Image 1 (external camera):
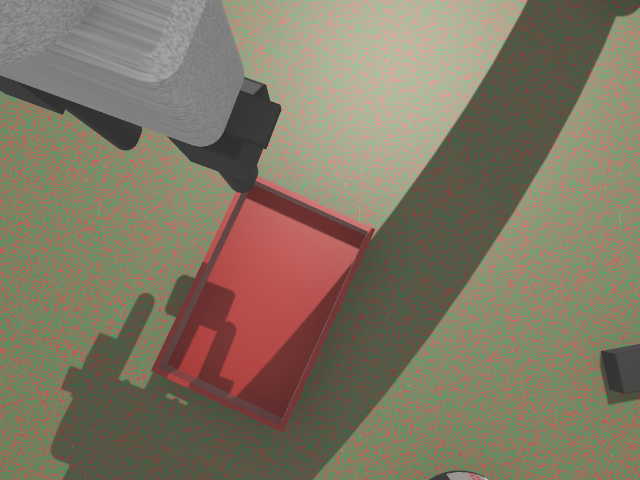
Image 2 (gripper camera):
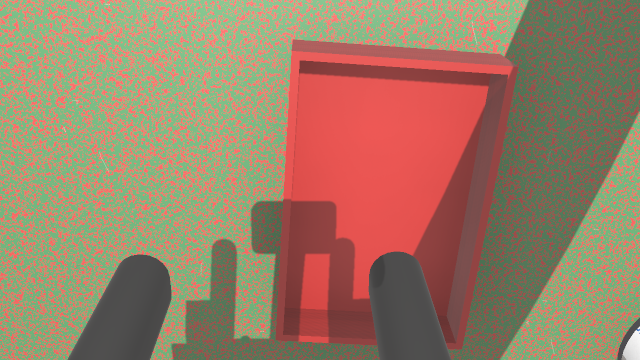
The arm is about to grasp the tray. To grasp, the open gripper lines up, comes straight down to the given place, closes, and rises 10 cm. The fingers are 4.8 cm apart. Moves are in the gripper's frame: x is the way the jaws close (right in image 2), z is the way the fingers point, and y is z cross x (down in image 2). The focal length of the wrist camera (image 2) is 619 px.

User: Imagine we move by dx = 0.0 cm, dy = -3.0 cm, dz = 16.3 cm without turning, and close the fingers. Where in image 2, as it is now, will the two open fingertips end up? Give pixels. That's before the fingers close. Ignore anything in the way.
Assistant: (237, 39) and (339, 38)

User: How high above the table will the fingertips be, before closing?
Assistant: 1.7 cm

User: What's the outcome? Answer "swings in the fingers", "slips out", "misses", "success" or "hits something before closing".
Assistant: hits something before closing
